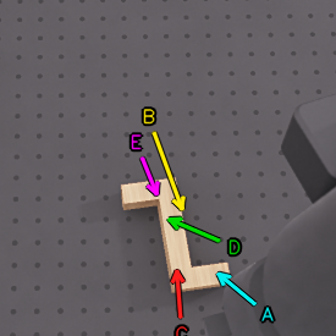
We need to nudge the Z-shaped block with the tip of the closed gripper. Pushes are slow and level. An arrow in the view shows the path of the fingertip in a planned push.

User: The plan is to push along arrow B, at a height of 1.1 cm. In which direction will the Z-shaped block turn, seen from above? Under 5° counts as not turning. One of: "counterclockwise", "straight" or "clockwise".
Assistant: clockwise
